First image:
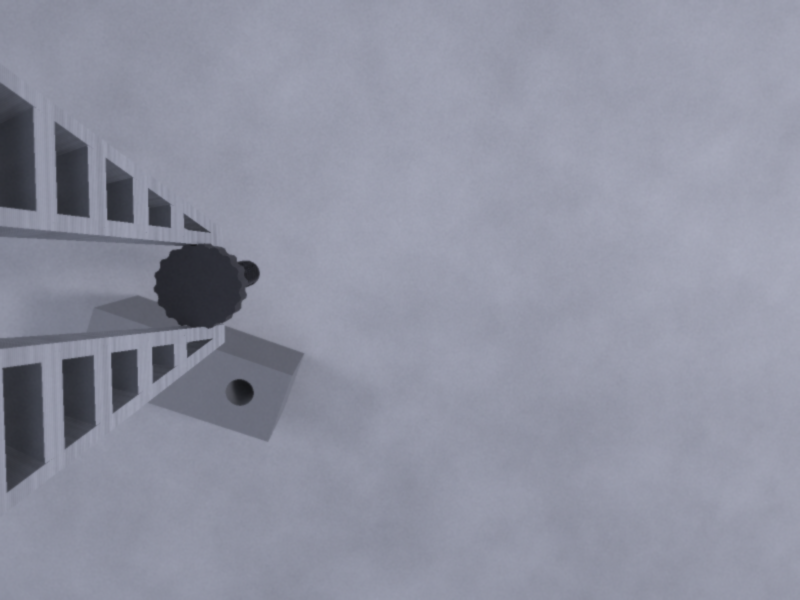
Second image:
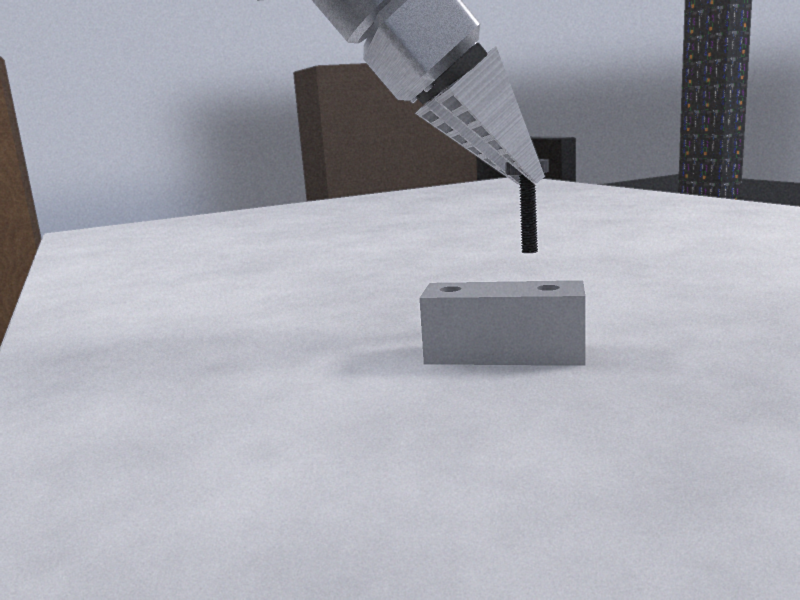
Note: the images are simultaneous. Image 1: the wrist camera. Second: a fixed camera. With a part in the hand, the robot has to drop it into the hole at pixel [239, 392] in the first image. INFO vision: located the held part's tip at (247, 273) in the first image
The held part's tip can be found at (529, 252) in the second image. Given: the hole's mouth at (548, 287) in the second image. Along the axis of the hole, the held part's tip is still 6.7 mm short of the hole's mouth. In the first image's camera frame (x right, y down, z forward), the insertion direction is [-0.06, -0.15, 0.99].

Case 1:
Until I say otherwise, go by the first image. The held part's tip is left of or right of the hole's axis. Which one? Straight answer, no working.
Right

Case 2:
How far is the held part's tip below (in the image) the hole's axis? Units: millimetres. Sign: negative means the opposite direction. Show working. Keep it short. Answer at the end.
Tip at (247, 273), hole at (239, 392)
Gap along the axis ≈ 6.7 mm
Pushed straight in, it lands at (252, 271)
Its miss has a component of 121.2 px up in the image
Scale that way ≈ 3.0 px/mm
Offset = 121.2 / 3.0 = 40.4 mm
=> -40.4

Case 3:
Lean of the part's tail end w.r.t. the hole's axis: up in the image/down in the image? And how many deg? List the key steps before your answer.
Tip at (247, 273)
30 mm back along its center line: (215, 282)
If it were straight, that would be at (216, 284)
The difference has a component of 2.3 px up in the image
At about 4.06 px/mm, that's 2.3 / 4.06 = 0.6 mm
Its tail end leans asin(0.6 / 30) = 1° that way, so its tip points down in the image
=> 1° up
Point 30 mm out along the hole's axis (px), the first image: (209, 429)
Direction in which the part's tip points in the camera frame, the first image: [-0.05, -0.13, 0.99]
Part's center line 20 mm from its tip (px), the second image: (528, 209)
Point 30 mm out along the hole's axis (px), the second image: (547, 215)
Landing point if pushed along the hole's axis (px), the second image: (530, 266)

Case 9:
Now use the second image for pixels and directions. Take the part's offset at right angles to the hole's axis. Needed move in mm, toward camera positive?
40.2 mm

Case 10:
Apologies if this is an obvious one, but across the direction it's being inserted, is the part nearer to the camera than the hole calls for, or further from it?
further
